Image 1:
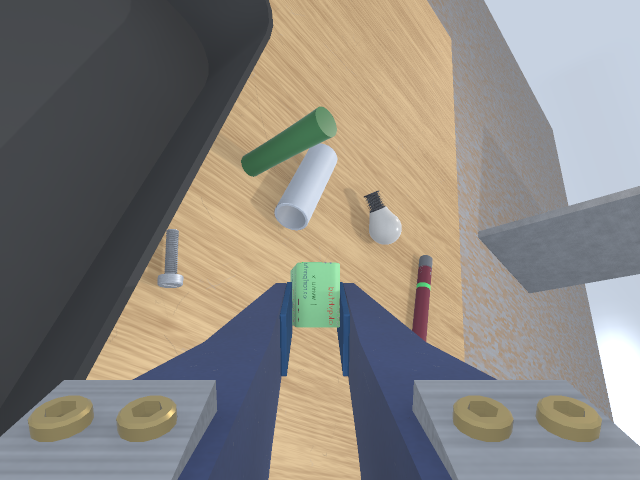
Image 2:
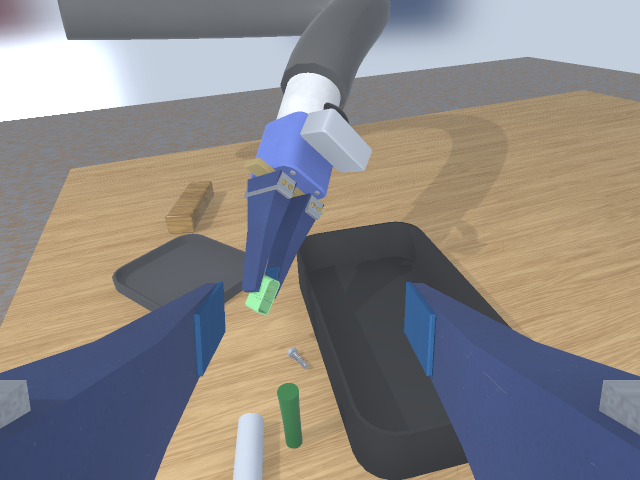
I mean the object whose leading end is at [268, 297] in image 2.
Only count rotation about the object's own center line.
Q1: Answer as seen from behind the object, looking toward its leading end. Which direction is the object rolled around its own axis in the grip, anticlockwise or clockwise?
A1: Clockwise
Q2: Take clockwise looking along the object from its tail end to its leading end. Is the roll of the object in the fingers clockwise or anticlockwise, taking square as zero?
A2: Clockwise
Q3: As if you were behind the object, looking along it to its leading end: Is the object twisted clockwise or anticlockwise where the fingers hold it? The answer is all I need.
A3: Clockwise
